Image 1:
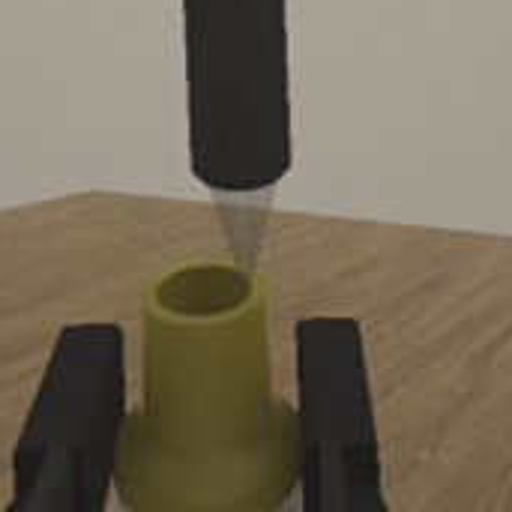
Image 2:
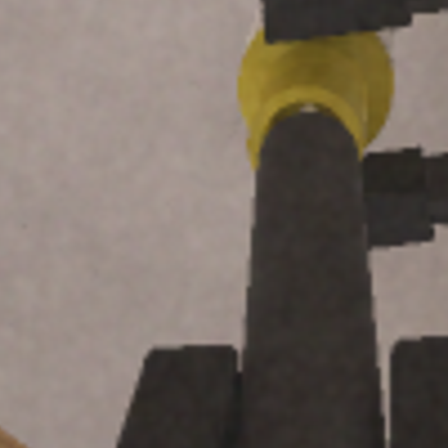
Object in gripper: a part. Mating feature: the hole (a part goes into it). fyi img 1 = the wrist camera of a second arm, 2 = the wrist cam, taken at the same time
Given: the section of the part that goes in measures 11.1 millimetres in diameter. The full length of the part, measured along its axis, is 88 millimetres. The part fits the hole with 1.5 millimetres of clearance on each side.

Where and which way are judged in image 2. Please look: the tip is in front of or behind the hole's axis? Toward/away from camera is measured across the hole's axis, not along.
in front
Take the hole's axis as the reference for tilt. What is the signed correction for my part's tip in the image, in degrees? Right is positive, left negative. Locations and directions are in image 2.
5°
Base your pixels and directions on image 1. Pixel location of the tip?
[245, 275]
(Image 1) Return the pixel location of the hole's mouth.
[204, 289]
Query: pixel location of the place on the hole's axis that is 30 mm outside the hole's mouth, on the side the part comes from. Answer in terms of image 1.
[197, 80]
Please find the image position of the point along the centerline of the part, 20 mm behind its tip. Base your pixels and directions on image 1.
[240, 139]
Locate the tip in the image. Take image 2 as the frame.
[308, 111]
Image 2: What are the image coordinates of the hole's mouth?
[305, 144]
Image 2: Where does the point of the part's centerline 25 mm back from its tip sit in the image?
[308, 192]
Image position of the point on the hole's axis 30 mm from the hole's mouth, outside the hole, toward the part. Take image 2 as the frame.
[287, 251]
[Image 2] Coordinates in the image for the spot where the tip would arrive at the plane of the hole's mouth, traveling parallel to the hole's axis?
[309, 105]
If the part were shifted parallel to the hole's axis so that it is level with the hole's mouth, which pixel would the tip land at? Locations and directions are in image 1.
[246, 292]
